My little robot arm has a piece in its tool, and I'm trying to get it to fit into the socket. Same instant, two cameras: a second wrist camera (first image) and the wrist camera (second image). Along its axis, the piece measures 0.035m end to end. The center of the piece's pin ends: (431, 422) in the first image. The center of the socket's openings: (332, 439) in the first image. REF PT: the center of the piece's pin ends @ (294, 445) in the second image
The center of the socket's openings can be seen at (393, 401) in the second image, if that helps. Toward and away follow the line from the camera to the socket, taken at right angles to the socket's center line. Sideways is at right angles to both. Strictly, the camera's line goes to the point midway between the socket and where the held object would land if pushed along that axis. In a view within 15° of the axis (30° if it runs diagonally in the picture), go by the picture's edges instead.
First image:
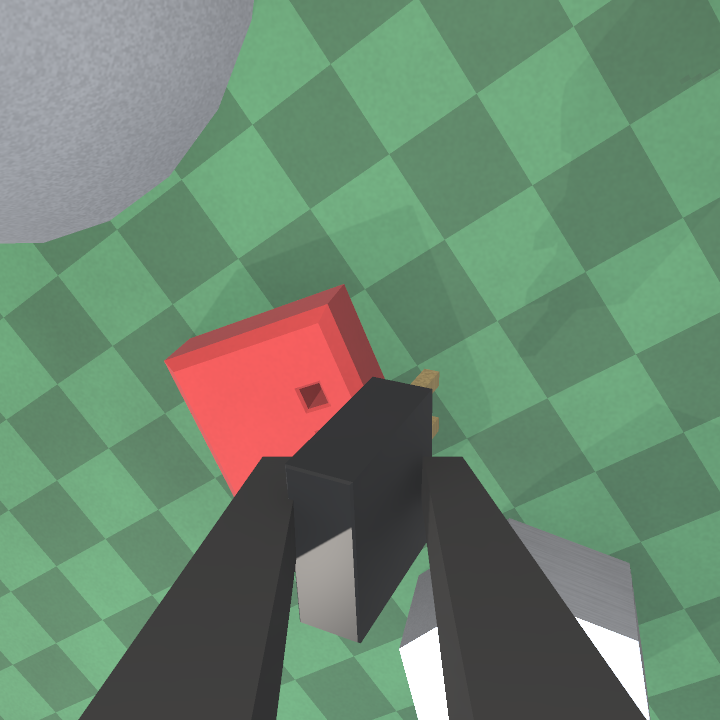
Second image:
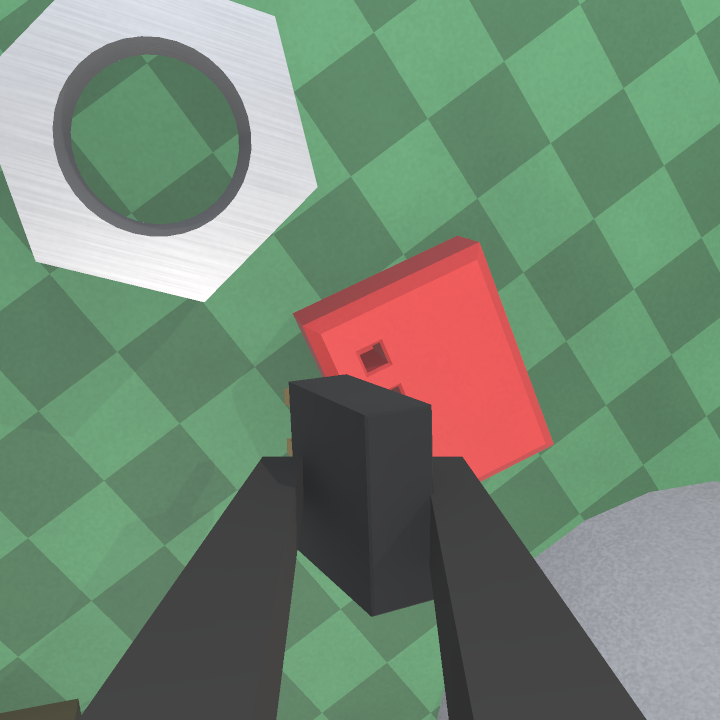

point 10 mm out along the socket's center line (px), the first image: (315, 470)
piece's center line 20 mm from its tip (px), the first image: (375, 493)
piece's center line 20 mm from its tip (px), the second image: (349, 479)
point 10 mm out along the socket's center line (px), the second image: (410, 420)
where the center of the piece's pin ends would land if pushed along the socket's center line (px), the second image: (293, 442)
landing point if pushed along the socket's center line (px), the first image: (432, 419)
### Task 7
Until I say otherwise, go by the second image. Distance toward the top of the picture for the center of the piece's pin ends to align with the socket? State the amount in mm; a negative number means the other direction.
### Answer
5.6
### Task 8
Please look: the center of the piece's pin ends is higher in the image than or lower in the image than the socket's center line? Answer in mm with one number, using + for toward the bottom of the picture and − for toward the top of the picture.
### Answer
5.6
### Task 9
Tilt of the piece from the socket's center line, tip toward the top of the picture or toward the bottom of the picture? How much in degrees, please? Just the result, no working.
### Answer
4.6° down
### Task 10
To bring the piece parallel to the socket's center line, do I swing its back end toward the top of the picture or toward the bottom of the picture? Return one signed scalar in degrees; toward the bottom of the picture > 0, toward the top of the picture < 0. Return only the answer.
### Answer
4.6
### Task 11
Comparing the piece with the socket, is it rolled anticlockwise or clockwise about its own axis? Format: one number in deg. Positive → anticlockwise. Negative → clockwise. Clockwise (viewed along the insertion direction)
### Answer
-22.7
